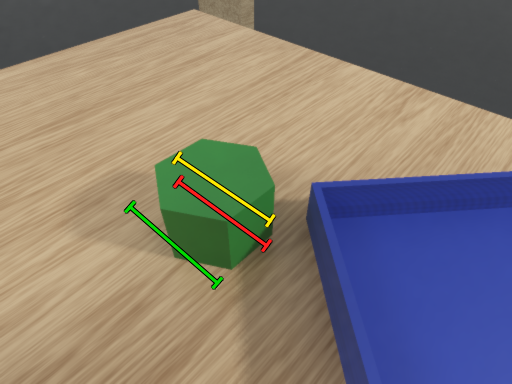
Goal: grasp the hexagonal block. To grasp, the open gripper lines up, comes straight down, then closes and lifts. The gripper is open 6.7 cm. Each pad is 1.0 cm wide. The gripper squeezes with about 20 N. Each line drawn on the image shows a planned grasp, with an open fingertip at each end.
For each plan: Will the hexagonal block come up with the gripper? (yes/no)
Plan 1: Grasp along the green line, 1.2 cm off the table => no
